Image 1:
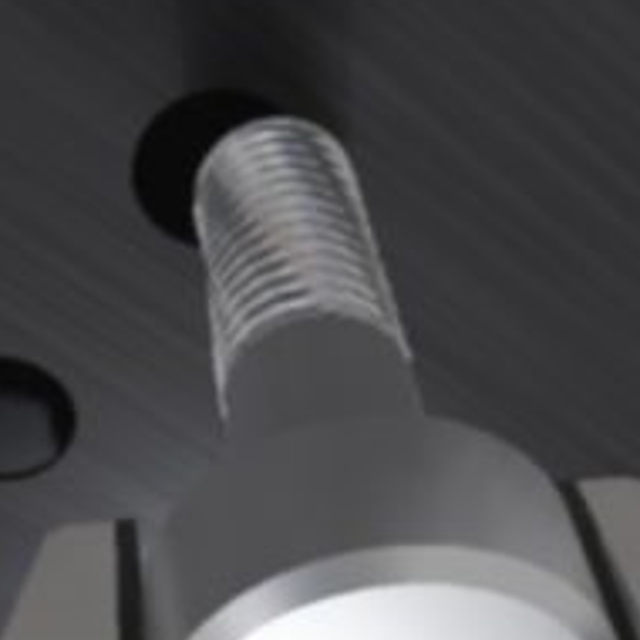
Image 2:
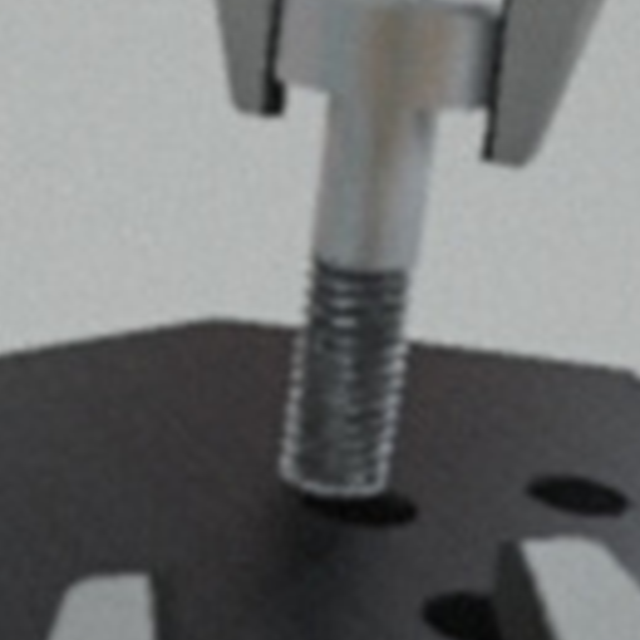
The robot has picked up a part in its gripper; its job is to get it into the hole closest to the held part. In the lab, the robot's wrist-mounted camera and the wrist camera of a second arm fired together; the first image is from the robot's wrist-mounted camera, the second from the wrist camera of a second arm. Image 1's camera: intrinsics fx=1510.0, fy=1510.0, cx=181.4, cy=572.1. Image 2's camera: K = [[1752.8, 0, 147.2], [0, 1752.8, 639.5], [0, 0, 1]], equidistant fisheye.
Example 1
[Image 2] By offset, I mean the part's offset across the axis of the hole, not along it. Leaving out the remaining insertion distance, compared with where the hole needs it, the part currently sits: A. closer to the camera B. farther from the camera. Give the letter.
B
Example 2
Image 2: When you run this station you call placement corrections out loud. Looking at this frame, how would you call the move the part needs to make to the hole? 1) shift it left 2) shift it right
2
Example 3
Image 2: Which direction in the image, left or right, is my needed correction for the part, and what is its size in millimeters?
Right, 5 mm
